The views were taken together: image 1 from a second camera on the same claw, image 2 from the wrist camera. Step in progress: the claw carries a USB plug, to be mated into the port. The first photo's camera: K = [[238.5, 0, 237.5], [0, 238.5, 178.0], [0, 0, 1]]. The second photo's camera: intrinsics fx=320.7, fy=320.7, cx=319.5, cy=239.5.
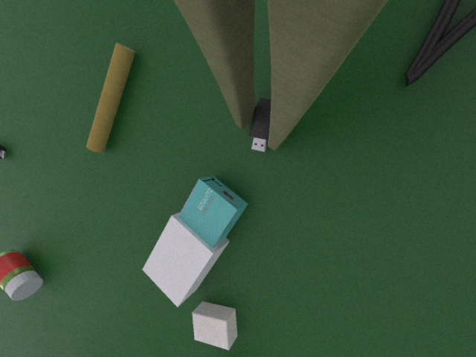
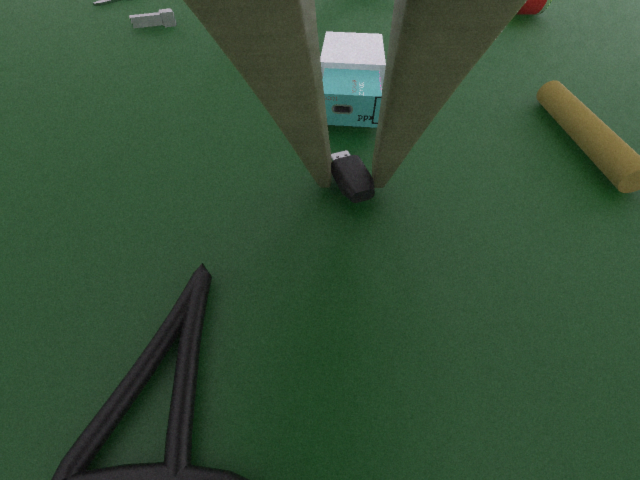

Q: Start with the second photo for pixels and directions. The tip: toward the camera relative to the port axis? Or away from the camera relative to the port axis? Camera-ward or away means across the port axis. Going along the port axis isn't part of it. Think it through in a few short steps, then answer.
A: The second photo: tip at [339, 154], port at [342, 109]
The first photo: tip at [258, 150], port at [228, 195]
Let g be the gap along the axis, d the offset away from the second photo's camera, and s the offset to the right in the second photo
s ≈ 0.2 mm
In the second photo it looks 17.9 mm out along the axis: 0.45 g + 0.89 d = 17.9
In the first photo it looks 29.8 mm out along the axis: 0.91 g + 0.39 d + 0.12 s = 29.8
Solving: g = 30.8 mm, d = 4.6 mm
So: Away

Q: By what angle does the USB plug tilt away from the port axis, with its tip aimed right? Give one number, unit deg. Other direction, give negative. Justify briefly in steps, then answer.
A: Tip at [339, 154]
20 mm back along its center line: [355, 183]
If it were straight, that would be at [337, 183]
The difference has a component of 18.9 px right
At about 2.56 px/mm, that's 18.9 / 2.56 = 7.4 mm
Its tail end leans asin(7.4 / 20) = 22° that way, so its tip points left
So: -22

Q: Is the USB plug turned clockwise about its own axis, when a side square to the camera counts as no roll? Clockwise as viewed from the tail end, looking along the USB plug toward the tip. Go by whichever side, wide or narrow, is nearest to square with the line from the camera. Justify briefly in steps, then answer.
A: Across its tip, its midline runs from [330, 156] to [348, 152]
Square to the camera, that would run from [331, 159] to [347, 149]
So it's rolled about 23° clockwise
So: Yes

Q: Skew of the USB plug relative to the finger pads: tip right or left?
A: Left

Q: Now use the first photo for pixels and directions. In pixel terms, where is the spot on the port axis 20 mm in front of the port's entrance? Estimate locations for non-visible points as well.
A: [245, 167]

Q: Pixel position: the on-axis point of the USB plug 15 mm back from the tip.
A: [264, 123]

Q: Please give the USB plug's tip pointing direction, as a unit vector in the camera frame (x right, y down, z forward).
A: [-0.19, 0.96, 0.18]

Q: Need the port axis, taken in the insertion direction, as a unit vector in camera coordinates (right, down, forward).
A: [-0.50, 0.80, 0.33]

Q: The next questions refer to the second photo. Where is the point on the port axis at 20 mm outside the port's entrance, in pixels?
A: [340, 131]

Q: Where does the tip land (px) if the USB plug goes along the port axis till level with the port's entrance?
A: [342, 118]

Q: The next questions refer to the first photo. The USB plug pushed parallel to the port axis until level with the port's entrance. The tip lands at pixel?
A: [231, 193]
